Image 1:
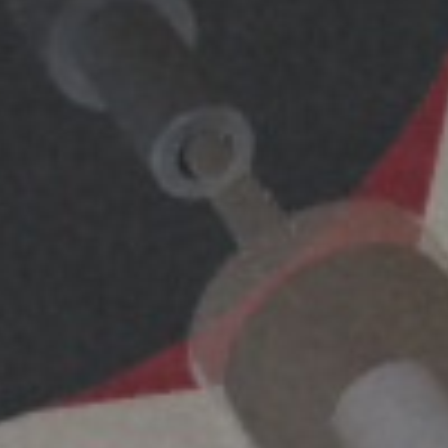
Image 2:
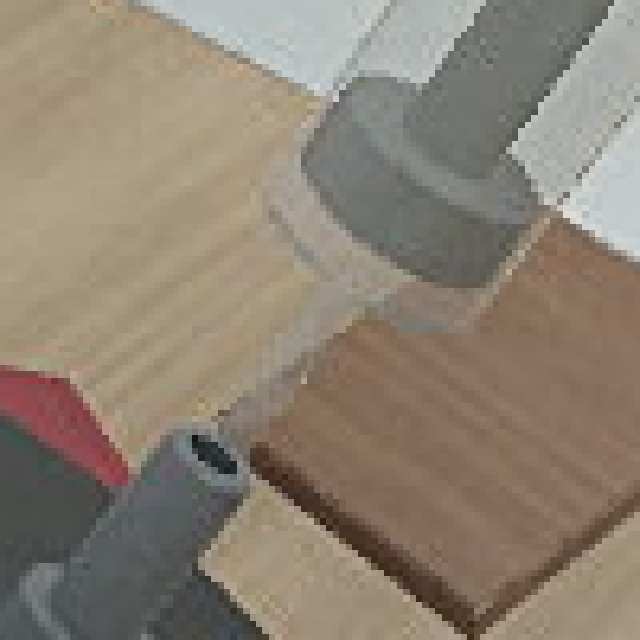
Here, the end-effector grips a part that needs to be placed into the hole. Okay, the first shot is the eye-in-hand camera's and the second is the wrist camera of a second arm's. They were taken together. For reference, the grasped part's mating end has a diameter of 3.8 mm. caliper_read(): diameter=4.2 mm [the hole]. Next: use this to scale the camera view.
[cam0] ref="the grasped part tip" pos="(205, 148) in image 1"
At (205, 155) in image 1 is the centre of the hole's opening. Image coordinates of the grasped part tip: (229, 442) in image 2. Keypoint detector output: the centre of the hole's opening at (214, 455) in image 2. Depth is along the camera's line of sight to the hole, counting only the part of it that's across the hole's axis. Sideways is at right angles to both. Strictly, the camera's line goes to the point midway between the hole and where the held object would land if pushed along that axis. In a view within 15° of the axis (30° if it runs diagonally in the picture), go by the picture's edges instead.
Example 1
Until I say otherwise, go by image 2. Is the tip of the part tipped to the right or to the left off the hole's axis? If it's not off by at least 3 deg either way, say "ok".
ok
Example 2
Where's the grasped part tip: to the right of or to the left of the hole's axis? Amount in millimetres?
Right, 0.3 mm
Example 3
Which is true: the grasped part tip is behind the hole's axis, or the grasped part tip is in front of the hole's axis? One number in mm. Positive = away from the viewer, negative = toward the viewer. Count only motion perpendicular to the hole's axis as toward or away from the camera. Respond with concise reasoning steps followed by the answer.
Image 2: tip at (229, 442), hole at (214, 455)
Image 1: tip at (205, 148), hole at (205, 155)
Let g be the gap along the axis, d the offset away from image 2's camera, and s the offset to the right in image 2
s ≈ 0.3 mm
In image 2 it looks 1.4 mm out along the axis: 0.91 g + 0.41 d = 1.4
In image 1 it looks -0.4 mm out along the axis: 0.62 g - 0.78 d - 0.01 s = -0.4
Solving: g = 1.0 mm, d = 1.3 mm
Answer: 1.3
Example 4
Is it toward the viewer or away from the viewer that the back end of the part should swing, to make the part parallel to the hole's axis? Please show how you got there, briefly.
Tip at (229, 442)
30 mm back along its center line: (461, 124)
If it were straight, that would be at (474, 123)
The difference has a component of 7.9 px toward the viewer
At about 4.15 px/mm, that's 7.9 / 4.15 = 1.9 mm
Its back end leans asin(1.9 / 30) = 4° that way, so its tip points away from the viewer
Answer: Away
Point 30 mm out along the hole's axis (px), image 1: (393, 410)
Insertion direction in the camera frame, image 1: [-0.50, -0.56, 0.66]
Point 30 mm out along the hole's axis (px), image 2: (458, 135)
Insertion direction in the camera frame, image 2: [-0.55, 0.74, 0.37]
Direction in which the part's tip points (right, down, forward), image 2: [-0.52, 0.74, 0.43]
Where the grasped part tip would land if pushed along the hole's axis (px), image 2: (221, 452)
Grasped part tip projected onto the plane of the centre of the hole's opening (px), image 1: (200, 141)
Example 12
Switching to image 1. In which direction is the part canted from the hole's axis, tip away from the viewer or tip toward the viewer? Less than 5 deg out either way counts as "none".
none
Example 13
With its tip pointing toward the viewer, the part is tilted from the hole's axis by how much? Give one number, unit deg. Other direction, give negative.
4
